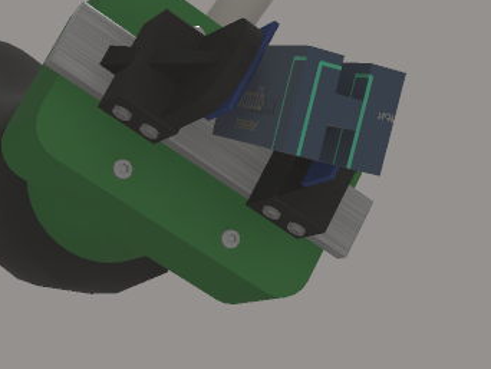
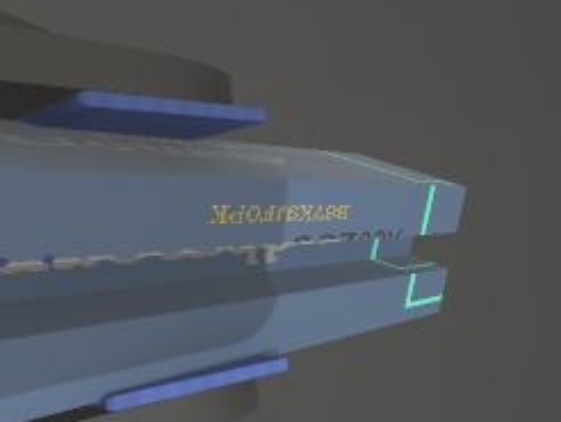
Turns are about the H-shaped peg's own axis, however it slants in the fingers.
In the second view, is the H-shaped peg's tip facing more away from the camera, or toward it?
away
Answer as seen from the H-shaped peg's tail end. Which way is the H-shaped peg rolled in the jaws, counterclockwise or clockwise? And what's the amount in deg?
clockwise, 19.3°
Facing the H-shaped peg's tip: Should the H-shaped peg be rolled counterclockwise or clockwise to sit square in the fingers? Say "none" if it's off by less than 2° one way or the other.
clockwise
